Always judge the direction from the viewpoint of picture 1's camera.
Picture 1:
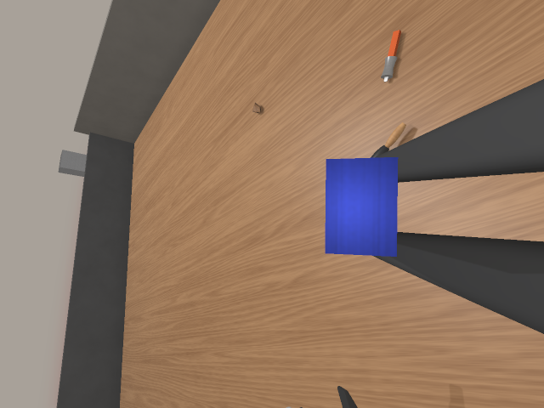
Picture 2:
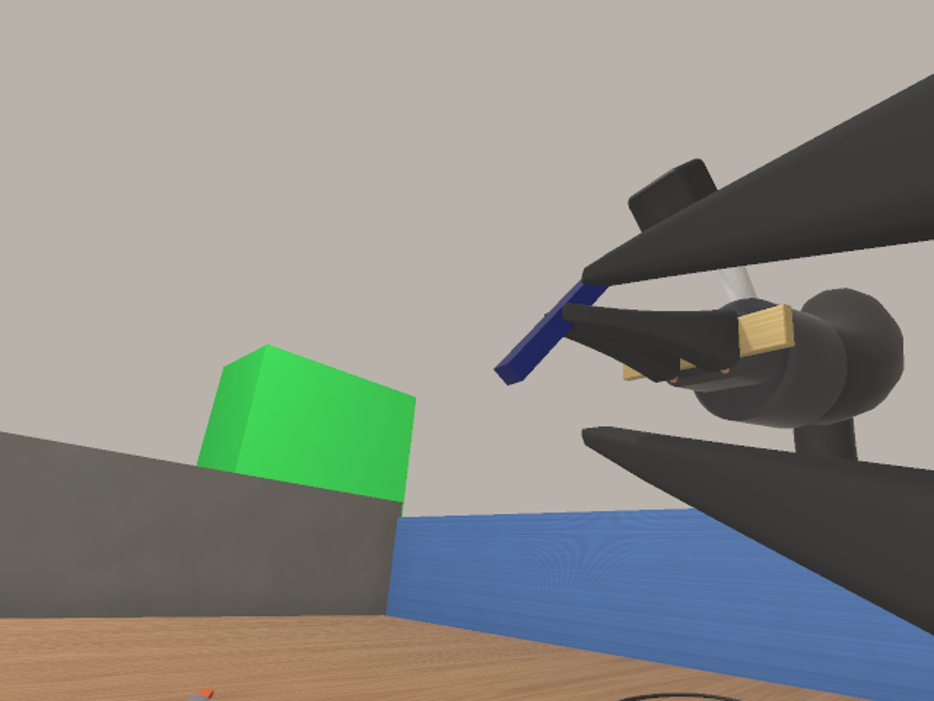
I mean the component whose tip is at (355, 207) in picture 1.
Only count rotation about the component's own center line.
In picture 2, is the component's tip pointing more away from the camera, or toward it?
Toward
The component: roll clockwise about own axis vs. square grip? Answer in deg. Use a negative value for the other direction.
+1
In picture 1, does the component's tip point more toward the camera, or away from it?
Away
